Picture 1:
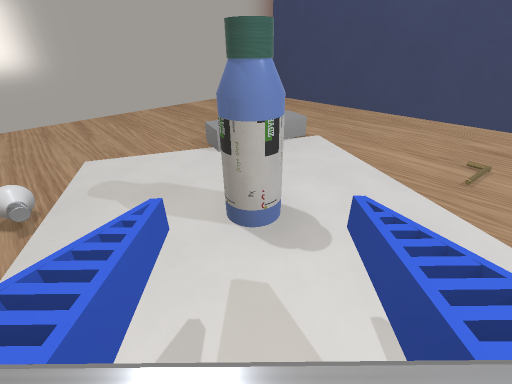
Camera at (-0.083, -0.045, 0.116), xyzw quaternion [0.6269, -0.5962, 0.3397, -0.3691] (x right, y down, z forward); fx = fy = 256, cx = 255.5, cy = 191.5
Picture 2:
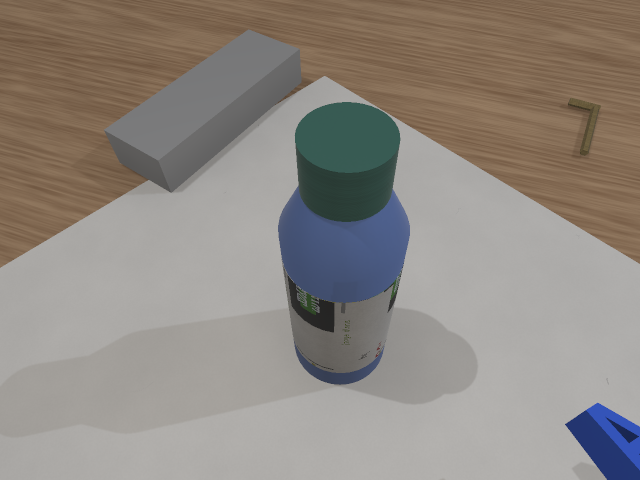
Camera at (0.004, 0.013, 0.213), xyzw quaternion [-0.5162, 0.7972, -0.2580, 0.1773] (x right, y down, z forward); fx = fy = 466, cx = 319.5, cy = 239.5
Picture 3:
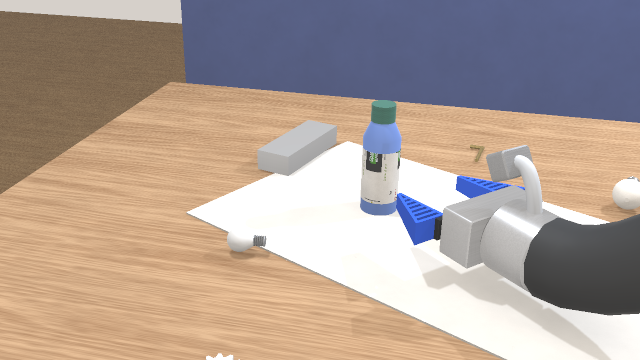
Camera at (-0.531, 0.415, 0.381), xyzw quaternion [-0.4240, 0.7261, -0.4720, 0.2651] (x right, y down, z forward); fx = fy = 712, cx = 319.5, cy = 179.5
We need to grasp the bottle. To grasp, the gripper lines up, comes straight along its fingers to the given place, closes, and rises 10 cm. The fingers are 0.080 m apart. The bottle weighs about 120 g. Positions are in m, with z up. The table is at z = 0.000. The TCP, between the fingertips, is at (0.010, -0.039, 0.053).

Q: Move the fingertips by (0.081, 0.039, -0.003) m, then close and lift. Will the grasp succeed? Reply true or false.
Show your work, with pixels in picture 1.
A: Open fingertips: (154, 152) and (265, 151)
Their height above the table: 0.050 m
Way in: a finger hits the bottle at (266, 151).
Answer: false
